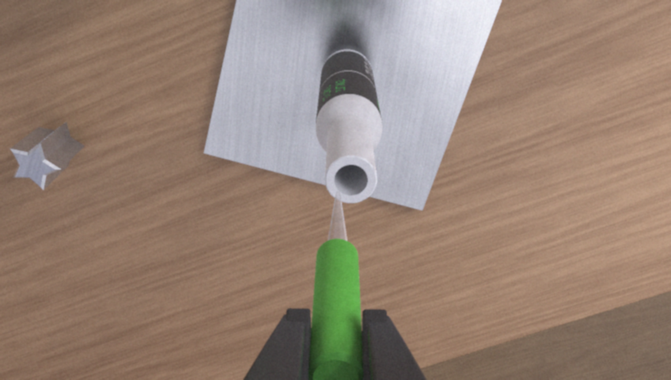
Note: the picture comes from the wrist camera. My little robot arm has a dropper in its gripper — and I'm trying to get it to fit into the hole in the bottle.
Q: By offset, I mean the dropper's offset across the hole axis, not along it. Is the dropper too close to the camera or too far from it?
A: Too close
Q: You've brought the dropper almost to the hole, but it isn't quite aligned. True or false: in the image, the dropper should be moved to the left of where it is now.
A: False
